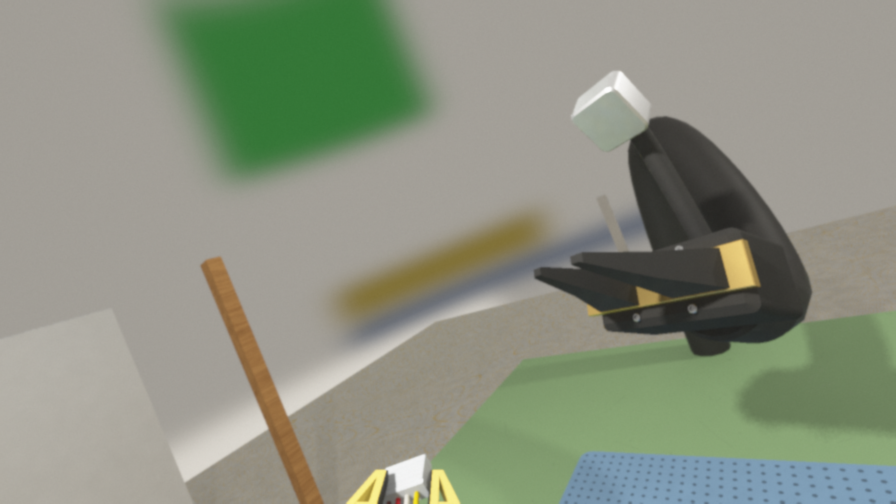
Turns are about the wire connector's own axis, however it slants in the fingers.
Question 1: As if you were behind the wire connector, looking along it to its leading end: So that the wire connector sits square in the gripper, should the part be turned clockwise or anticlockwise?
Clockwise

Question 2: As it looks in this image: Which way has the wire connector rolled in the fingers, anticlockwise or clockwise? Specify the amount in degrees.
Anticlockwise, 26°
